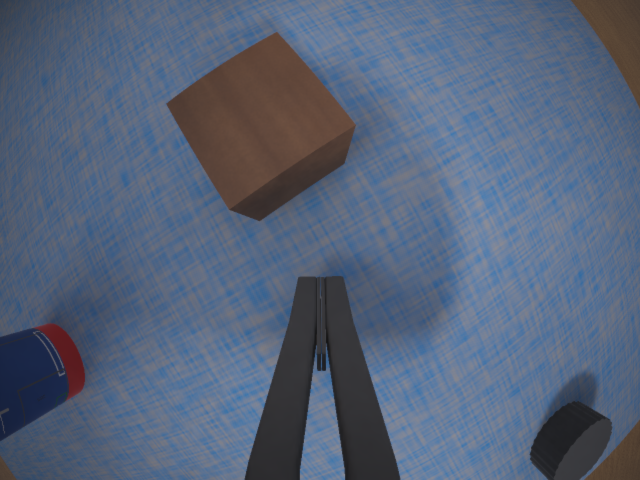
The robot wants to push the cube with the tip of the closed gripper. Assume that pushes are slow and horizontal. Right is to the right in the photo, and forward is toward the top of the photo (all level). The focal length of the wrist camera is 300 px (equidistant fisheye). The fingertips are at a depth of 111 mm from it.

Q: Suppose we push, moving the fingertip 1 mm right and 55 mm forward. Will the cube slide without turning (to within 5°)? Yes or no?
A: No
